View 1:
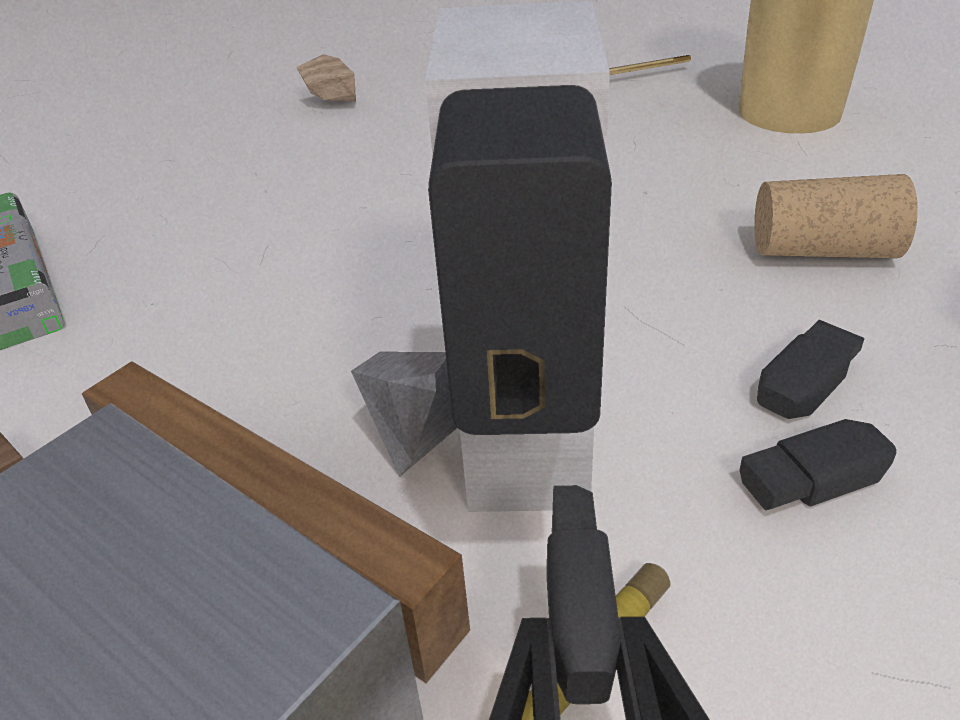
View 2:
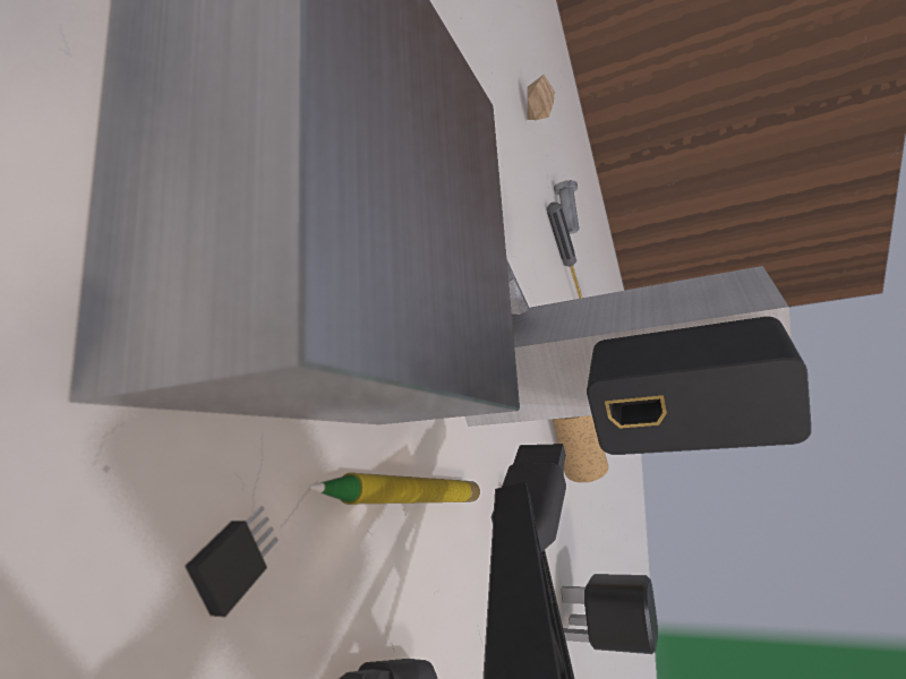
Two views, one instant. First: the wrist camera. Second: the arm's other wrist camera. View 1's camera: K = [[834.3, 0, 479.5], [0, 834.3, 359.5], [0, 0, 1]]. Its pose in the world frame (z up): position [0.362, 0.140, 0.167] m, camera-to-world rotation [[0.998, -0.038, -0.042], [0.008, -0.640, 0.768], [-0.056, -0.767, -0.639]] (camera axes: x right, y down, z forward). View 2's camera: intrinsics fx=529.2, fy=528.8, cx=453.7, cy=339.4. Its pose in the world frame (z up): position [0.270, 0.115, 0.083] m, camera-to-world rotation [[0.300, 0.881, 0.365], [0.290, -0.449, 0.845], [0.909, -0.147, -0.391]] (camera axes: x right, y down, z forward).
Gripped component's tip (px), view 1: [571, 507]
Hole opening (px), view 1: [516, 384]
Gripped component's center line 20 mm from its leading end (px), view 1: [580, 595]
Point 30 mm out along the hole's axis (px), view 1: [518, 516]
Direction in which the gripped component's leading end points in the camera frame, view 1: [0.01, -0.66, 0.75]
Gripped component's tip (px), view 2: [543, 453]
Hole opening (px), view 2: [636, 412]
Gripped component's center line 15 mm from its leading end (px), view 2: [534, 485]
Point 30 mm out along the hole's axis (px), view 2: [636, 479]
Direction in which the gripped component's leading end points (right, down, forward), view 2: [0.32, -0.45, 0.83]
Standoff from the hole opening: 3.3 mm
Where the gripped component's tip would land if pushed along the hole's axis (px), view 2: [545, 447]
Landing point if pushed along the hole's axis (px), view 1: [570, 494]
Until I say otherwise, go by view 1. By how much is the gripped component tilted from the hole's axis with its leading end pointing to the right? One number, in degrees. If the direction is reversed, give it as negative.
-0.9
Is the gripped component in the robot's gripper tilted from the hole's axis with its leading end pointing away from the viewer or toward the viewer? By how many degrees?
Toward, 1.7°
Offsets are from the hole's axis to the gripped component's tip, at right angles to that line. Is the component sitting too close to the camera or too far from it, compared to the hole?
Too far
